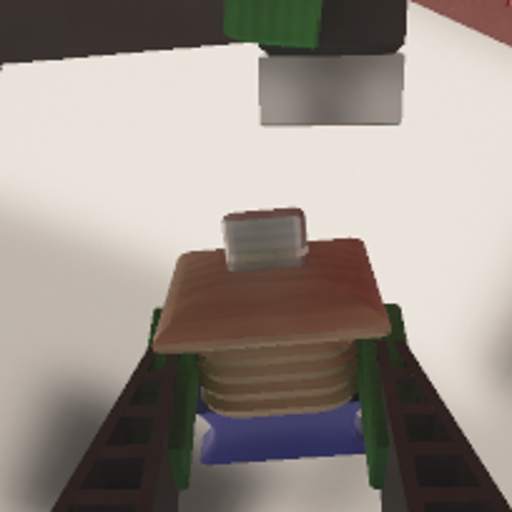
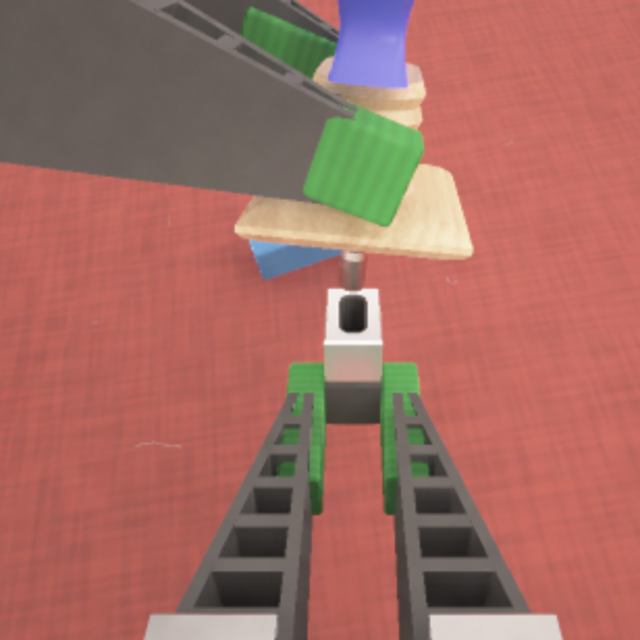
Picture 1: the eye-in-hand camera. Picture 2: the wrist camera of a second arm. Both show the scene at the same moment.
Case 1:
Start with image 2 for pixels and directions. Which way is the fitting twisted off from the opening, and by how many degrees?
Clockwise, 4°
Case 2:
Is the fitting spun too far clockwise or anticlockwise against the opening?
clockwise
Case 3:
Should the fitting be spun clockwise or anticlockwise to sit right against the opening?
anticlockwise
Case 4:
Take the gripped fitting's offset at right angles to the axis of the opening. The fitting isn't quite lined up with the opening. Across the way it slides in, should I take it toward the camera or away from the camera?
away
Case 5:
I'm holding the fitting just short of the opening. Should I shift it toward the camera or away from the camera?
I should shift it away from the camera.
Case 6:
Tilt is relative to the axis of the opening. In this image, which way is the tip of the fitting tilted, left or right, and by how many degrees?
Left, 5 degrees
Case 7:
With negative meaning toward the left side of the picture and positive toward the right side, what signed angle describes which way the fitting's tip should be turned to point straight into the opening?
+5°
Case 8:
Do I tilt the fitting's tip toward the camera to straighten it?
No.
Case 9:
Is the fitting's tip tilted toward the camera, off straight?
Yes.
